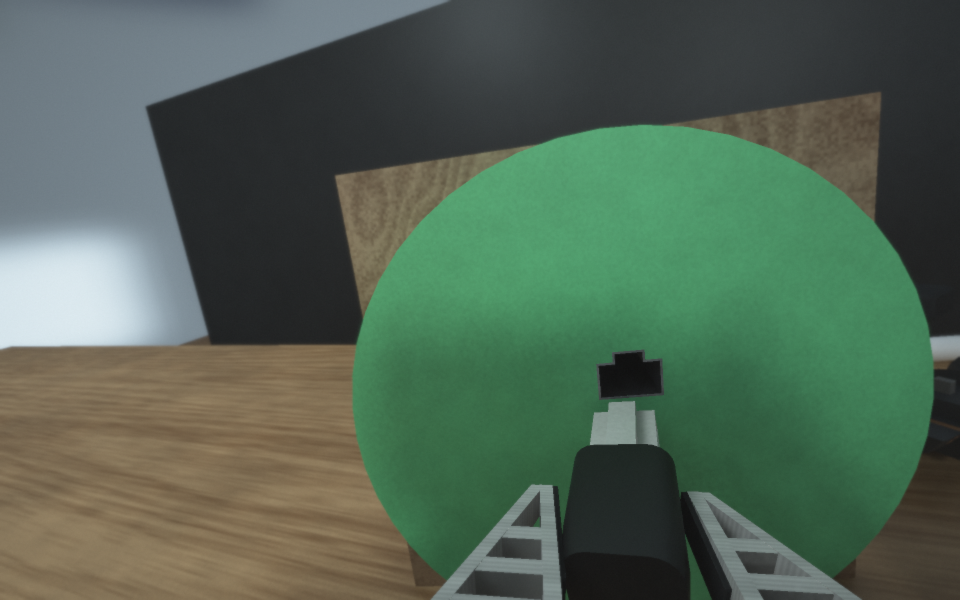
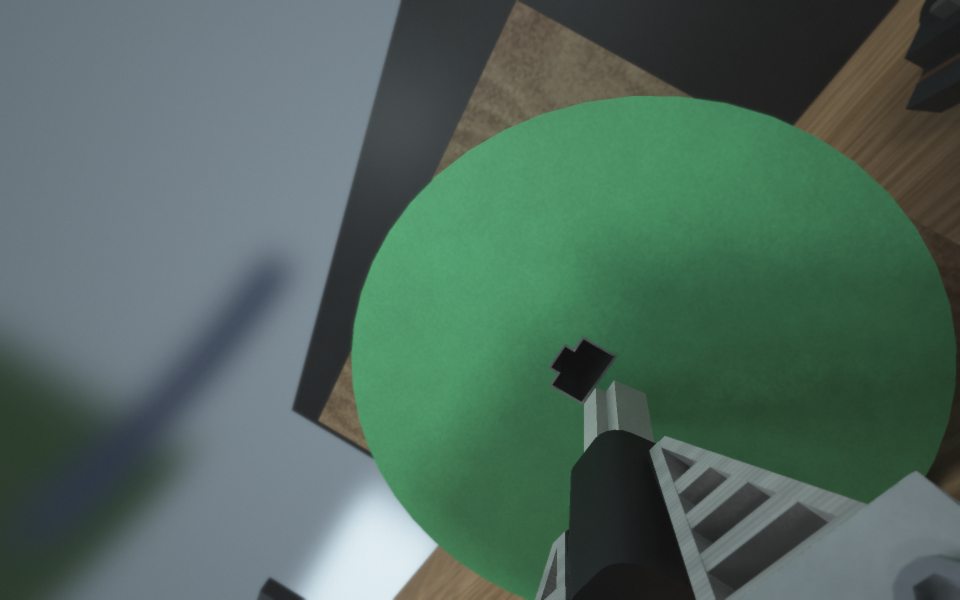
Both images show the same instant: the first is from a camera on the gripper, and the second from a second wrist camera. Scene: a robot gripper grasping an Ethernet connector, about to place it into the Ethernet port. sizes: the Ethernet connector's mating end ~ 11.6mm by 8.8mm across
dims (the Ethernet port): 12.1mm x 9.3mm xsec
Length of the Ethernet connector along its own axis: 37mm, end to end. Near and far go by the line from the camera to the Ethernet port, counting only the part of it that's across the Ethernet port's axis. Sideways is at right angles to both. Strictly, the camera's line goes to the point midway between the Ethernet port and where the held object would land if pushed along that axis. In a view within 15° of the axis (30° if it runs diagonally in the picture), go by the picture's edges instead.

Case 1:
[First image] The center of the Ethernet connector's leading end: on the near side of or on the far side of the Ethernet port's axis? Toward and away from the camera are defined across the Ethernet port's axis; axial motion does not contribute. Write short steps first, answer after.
The first image: tip at (625, 424), Ethernet port at (630, 379)
The second image: tip at (614, 405), Ethernet port at (582, 371)
Let g be the gap along the axis, d the offset away from the first image's camera, and s the offset to the right in the first image
s ≈ -4.7 mm
In the first image it looks 7.6 mm out along the axis: 0.44 g + 0.9 d + 0.05 s = 7.6
In the second image it looks 5.8 mm across the axis (right is positive): 0.96 d + 0.28 s = 5.8
Solving: g = 2.6 mm, d = 7.4 mm
Answer: Far side

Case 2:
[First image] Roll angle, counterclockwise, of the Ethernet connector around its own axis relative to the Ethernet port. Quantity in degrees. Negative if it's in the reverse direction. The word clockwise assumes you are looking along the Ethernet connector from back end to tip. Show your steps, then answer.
Across its tip, its midline runs from (596, 425) to (656, 423)
Matched to the Ethernet port, that would run from (596, 423) to (656, 426)
So it's rolled about 5° counterclockwise
Answer: 5

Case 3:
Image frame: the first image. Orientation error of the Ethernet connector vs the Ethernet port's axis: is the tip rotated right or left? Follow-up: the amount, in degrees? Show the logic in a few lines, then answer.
Tip at (625, 424)
30 mm back along its center line: (624, 547)
If it were straight, that would be at (673, 534)
The difference has a component of 50.8 px left
At about 7.25 px/mm, that's 50.8 / 7.25 = 7.0 mm
Its back end leans asin(7.0 / 30) = 13° that way, so its tip points right
Answer: Right, 13°

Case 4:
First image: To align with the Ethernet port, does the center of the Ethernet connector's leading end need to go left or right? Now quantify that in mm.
Right, 4.7 mm

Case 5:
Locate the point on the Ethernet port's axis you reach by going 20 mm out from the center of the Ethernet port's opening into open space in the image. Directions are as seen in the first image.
(658, 429)

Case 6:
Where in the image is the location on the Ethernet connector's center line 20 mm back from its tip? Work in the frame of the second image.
(622, 490)

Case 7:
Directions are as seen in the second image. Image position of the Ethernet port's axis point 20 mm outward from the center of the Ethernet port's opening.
(586, 422)

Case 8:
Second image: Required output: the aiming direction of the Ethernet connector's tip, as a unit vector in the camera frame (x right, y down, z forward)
[0.20, -0.48, 0.85]

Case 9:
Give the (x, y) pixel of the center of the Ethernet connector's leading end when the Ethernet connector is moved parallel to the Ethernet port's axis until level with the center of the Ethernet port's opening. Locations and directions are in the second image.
(613, 399)

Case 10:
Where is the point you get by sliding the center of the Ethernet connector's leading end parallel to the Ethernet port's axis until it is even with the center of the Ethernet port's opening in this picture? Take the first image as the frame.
(623, 418)

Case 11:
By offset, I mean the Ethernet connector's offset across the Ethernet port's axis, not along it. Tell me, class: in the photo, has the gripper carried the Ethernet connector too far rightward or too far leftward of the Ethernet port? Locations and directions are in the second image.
It has carried it too far rightward.

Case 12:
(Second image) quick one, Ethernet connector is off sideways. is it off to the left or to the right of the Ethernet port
to the right

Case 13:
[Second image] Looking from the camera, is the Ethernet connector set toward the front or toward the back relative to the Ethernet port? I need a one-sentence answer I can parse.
It is set toward the back.

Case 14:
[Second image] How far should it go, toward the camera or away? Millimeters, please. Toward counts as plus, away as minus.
+7.0 mm
